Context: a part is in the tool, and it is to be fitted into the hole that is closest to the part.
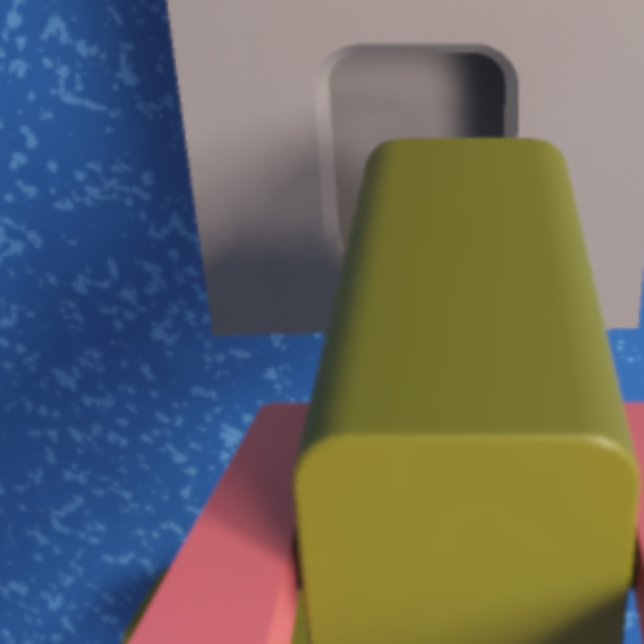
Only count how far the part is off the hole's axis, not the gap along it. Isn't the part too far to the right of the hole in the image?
Yes
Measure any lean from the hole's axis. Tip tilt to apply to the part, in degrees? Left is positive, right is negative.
+2°
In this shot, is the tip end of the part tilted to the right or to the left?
It's tilted to the right.
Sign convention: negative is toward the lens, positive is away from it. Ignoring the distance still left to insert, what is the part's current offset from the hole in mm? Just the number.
3.6
